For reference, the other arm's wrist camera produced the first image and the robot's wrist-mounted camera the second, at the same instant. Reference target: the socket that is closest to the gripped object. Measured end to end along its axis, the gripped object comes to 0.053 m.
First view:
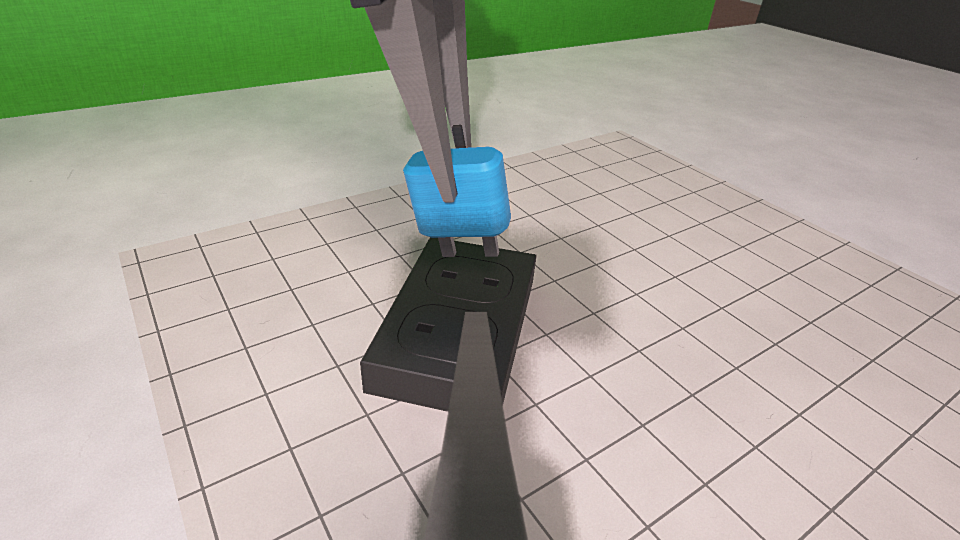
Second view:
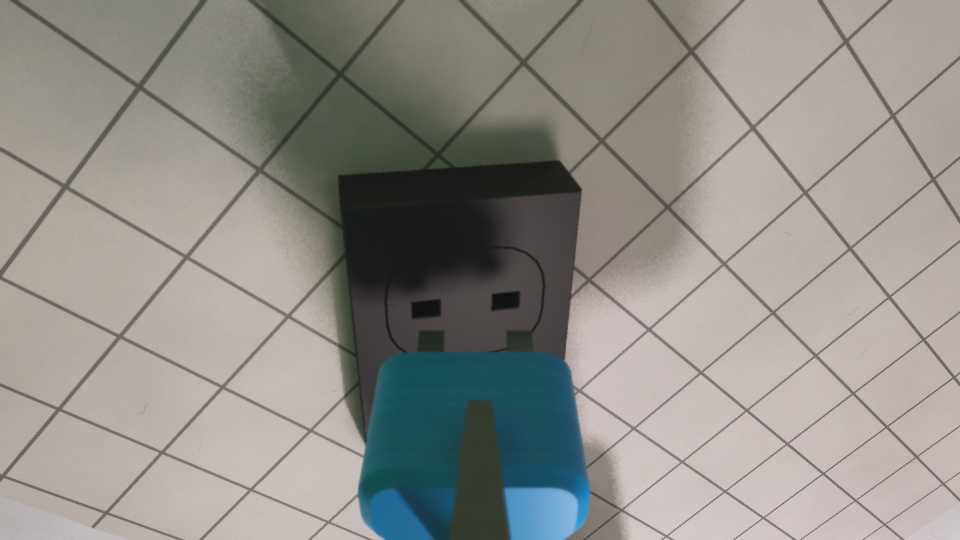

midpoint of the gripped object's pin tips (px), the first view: (470, 255)
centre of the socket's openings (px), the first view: (469, 278)
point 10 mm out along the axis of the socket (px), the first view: (470, 262)
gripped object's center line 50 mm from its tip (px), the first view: (452, 163)
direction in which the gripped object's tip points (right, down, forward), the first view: [0.15, 0.80, 0.58]
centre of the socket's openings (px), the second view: (466, 305)
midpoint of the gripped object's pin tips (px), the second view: (475, 335)
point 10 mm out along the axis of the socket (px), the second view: (473, 326)
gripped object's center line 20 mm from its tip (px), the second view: (475, 391)
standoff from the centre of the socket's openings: 14.2 mm
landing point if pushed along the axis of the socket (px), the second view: (465, 304)
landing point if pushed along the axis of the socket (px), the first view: (469, 277)

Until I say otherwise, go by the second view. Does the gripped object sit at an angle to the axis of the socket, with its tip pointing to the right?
yes

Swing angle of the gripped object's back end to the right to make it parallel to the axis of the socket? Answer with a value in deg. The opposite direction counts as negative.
12

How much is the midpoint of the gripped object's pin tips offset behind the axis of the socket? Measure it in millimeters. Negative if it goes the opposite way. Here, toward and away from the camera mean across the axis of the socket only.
-0.4
